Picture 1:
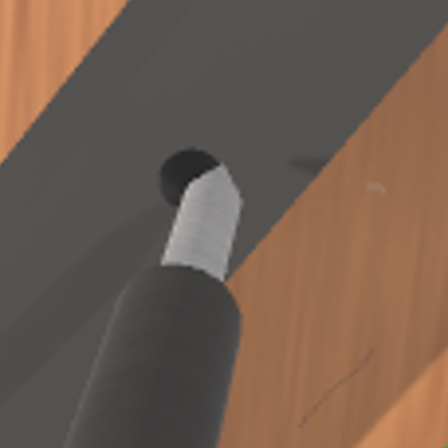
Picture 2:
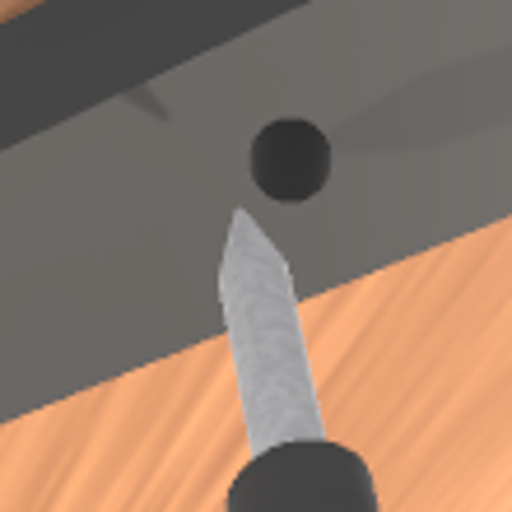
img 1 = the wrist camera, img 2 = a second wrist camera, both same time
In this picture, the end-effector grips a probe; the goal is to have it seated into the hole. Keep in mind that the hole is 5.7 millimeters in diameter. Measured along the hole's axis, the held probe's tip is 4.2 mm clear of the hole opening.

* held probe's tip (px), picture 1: (221, 169)
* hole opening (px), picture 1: (191, 180)
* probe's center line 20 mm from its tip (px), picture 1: (191, 273)
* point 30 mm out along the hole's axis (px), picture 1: (221, 343)
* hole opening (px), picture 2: (290, 161)
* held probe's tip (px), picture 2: (240, 212)
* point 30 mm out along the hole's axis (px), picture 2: (273, 432)
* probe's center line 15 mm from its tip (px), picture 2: (270, 359)
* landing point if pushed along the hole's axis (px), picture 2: (243, 180)
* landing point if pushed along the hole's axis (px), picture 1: (217, 150)
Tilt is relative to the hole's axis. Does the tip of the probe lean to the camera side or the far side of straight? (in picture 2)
It leans to the camera side, by 4°.
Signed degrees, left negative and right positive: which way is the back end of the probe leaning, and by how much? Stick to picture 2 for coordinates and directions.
+11°
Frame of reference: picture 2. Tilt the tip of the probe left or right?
Right
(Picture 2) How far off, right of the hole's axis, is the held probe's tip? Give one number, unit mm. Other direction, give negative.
-3.1
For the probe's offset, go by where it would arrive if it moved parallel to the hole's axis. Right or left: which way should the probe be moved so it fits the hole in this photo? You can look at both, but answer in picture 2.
right
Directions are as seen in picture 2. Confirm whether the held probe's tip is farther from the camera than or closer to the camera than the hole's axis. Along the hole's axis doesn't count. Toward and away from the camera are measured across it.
farther
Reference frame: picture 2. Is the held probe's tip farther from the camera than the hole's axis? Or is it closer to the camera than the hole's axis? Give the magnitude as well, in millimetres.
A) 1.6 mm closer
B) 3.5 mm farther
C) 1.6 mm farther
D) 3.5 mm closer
C
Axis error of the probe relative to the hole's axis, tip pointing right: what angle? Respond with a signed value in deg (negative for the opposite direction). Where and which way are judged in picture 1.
11
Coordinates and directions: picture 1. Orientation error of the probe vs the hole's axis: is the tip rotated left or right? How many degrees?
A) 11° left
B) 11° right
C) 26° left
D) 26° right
B
